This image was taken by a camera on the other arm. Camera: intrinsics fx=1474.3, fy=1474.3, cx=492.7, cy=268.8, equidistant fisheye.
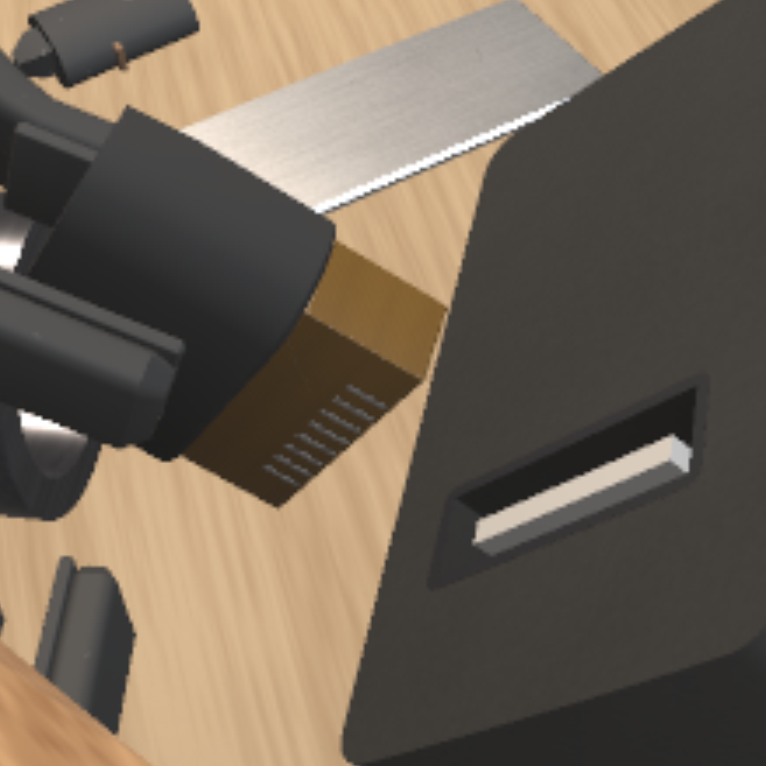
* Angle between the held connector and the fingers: 12°
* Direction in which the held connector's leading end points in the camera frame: [0.82, 0.50, 0.27]
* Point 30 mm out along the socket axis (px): [255, 258]
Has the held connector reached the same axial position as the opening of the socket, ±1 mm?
No
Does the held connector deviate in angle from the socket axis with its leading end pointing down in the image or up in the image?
Up
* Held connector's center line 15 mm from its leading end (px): [199, 324]
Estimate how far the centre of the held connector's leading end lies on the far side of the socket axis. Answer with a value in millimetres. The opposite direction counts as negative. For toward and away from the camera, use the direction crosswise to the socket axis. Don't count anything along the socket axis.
15.5
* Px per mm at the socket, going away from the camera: 7.1
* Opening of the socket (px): [561, 487]
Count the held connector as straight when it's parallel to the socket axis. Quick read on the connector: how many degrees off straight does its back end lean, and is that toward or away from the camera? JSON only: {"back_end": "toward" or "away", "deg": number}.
{"back_end": "away", "deg": 10}
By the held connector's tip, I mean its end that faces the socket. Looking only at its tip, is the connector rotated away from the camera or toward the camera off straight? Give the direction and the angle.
Toward the camera, 10°
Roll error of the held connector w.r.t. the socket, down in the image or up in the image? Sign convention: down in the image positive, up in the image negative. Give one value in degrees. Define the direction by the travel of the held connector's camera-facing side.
2
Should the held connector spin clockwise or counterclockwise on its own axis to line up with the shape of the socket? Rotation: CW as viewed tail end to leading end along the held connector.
Counterclockwise
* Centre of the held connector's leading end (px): [358, 415]
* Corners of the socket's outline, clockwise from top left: [454, 498], [697, 385], [688, 473], [436, 578]
